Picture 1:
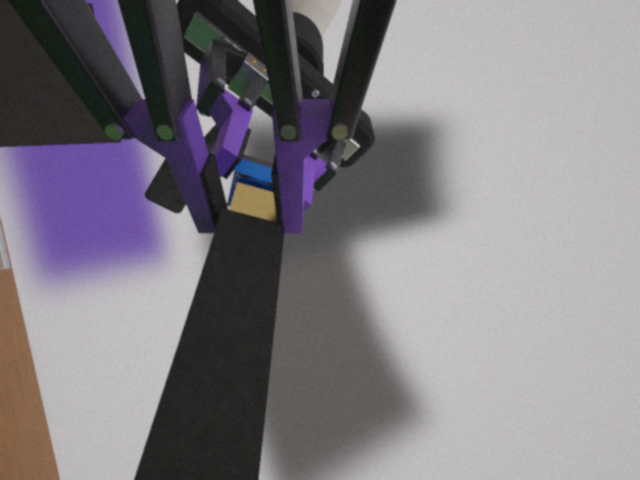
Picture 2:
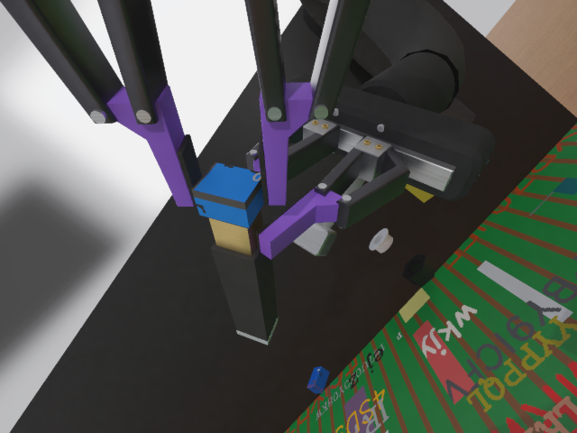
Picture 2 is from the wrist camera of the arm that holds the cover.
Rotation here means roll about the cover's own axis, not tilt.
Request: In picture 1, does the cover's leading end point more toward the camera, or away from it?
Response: toward

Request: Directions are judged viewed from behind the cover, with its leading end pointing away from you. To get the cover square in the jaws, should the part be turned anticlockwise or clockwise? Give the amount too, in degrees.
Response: anticlockwise, 19.9°
